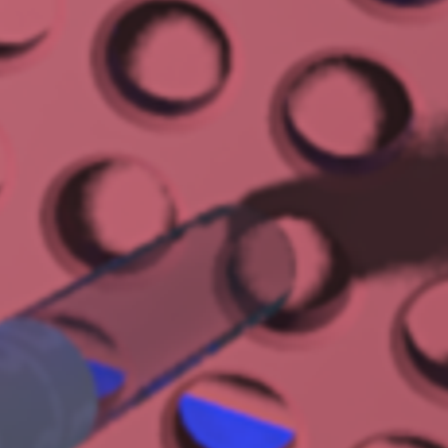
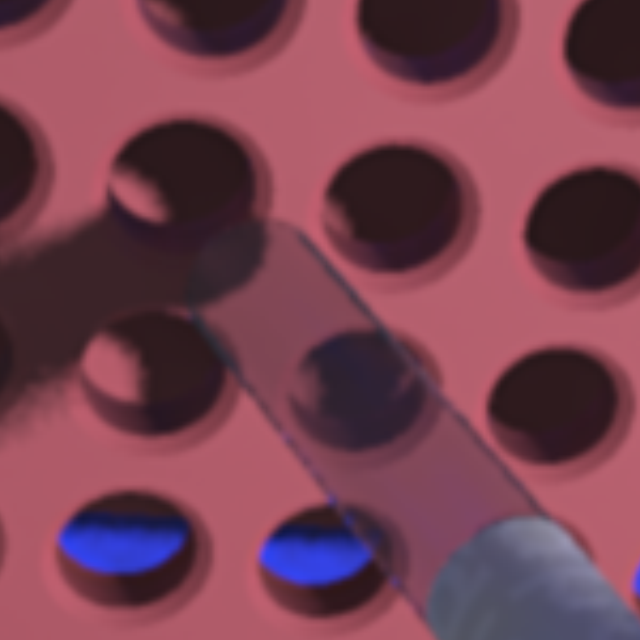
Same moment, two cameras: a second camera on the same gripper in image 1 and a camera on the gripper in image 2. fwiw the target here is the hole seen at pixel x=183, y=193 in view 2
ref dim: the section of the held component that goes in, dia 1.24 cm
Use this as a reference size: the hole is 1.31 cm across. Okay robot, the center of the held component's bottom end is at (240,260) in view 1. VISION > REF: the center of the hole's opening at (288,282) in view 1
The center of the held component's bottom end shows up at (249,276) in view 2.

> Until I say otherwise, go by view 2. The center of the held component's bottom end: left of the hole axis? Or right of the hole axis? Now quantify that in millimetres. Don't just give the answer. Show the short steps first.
Tip at (249,276), hole at (183,193)
Gap along the axis ≈ 8.0 mm
Pushed straight in, it lands at (240,238)
Its miss has a component of 47.5 px right
Scale that way ≈ 11.42 px/mm
Offset = 47.5 / 11.42 = 4.2 mm
Final answer: 4.2 mm right
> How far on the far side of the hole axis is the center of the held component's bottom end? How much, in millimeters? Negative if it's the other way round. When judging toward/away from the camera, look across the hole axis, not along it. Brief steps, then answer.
View 2: tip at (249,276), hole at (183,193)
View 1: tip at (240,260), hole at (288,282)
Let g be the gap along the axis, d the offset away from view 2's camera, and s the offset to the right in view 2
s ≈ 4.2 mm
In view 2 it looks 8.1 mm out along the axis: 0.41 g + 0.91 d - 0.02 s = 8.1
In view 1 it looks -1.1 mm out along the axis: 0.38 g - 0.91 d + 0.16 s = -1.1
Solving: g = 8.1 mm, d = 5.3 mm
Final answer: 5.3
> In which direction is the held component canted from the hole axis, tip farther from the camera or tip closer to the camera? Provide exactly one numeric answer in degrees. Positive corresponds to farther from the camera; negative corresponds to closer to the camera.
-7
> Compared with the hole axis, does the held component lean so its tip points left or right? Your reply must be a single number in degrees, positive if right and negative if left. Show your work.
Tip at (249,276)
50 mm back along its center line: (508,595)
If it were straight, that would be at (317,582)
The difference has a component of 188.2 px right
At about 13.9 px/mm, that's 188.2 / 13.9 = 13.5 mm
Its tail end leans asin(13.5 / 50) = 16° that way, so its tip points left
Final answer: -16
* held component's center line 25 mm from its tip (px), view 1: (142,320)
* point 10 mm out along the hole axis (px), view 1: (281,319)
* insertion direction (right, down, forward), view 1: [0.28, -0.27, 0.92]
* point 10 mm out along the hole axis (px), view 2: (192,241)
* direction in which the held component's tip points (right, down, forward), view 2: [-0.53, -0.49, 0.69]
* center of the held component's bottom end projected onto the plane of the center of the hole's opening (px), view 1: (247,233)
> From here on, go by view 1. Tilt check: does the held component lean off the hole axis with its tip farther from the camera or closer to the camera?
farther
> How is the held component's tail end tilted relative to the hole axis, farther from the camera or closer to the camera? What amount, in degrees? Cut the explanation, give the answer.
4 deg closer
